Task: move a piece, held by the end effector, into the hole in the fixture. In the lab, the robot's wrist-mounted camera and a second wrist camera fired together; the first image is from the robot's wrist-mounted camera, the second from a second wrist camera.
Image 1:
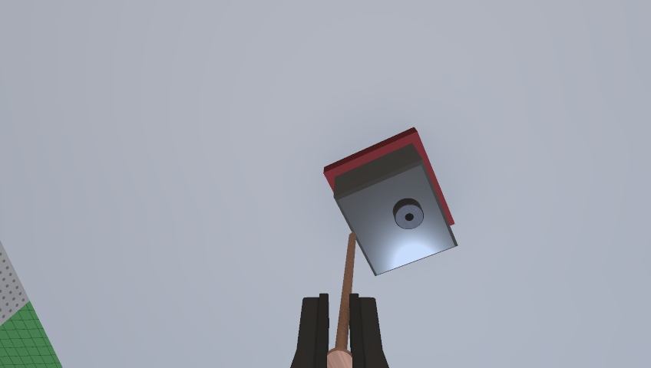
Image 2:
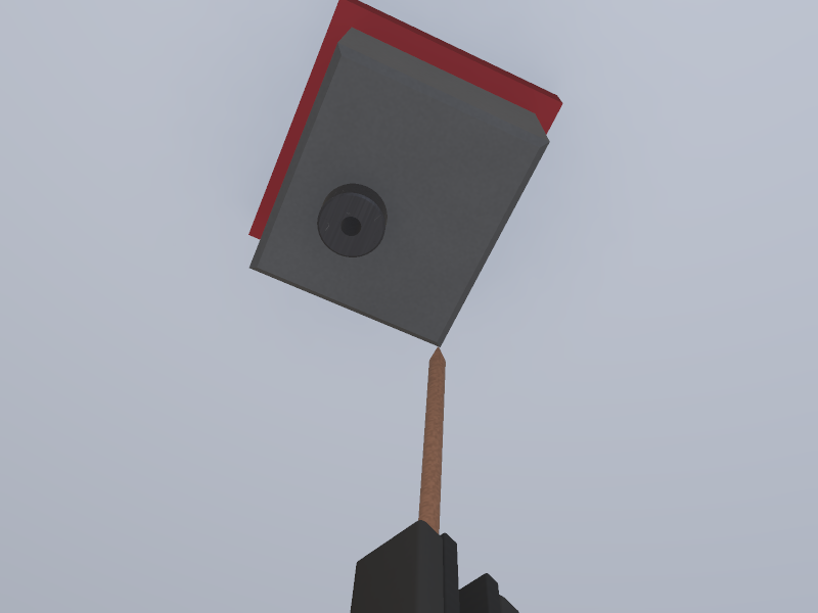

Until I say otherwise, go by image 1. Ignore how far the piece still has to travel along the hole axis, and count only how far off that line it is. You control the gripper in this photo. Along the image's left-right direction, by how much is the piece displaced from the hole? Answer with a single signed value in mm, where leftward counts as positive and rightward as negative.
+23.3 mm
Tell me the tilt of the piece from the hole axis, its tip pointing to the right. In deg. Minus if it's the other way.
2.7
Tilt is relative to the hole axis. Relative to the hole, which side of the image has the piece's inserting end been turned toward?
Right
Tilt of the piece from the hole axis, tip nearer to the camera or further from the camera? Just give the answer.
further
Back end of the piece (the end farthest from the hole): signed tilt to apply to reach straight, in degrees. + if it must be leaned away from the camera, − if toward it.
6.2°
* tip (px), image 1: (353, 231)
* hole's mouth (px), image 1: (409, 217)
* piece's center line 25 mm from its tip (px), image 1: (349, 263)
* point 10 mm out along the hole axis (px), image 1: (413, 229)
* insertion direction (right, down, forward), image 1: [0.04, -0.38, 0.92]
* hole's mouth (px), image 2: (350, 226)
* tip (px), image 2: (438, 348)
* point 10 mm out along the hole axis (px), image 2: (345, 246)
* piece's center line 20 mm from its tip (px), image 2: (434, 423)
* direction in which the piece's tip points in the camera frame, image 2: [0.06, -0.53, 0.85]
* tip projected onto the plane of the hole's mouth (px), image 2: (438, 317)
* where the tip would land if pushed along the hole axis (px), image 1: (352, 217)
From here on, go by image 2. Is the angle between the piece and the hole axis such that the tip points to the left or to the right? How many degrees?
0.8° right
